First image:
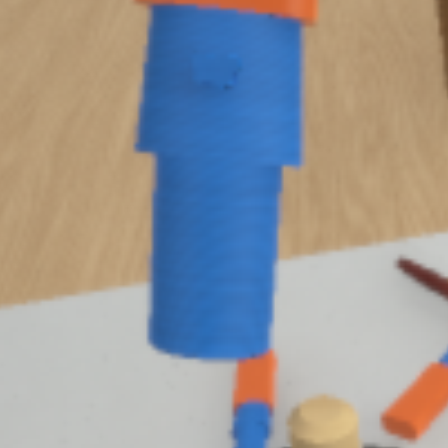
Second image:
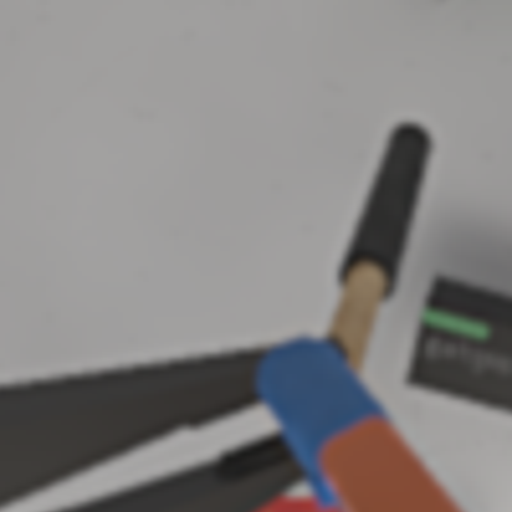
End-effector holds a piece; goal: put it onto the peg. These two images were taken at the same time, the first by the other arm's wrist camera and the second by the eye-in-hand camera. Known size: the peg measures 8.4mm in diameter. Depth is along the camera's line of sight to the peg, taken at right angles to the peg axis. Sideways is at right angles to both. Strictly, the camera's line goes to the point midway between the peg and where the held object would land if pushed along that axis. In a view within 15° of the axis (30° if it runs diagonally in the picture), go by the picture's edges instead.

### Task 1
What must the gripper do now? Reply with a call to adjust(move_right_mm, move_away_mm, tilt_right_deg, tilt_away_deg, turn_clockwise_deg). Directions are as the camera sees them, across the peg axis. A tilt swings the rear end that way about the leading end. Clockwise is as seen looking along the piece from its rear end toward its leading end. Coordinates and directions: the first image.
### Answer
adjust(11.8, -6.4, -12, -23, 0)
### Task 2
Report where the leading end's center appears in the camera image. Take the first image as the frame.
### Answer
(209, 346)
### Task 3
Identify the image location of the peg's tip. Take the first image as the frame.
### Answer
(321, 409)
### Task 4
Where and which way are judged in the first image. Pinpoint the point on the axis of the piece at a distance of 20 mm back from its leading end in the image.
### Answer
(218, 172)
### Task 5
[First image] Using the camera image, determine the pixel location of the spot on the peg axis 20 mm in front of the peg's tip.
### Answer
(306, 263)
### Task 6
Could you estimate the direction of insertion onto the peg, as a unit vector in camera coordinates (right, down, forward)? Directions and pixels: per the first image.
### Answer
[0.03, 0.77, 0.64]
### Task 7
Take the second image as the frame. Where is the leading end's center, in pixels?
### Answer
(301, 377)
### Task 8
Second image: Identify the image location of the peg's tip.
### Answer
(317, 432)
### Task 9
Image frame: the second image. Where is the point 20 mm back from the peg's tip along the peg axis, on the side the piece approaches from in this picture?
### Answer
(297, 494)
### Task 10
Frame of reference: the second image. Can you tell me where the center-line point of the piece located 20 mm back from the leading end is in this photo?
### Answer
(339, 430)
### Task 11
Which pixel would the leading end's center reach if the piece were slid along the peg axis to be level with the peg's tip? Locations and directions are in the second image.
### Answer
(308, 359)
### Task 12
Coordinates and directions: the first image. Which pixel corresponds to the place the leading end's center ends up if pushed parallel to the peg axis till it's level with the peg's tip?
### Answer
(217, 389)
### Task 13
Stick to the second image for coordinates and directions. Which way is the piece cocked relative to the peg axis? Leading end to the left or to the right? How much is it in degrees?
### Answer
23 degrees left
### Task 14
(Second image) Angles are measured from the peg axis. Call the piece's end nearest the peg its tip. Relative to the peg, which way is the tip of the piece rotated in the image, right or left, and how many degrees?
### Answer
Left, 23 degrees
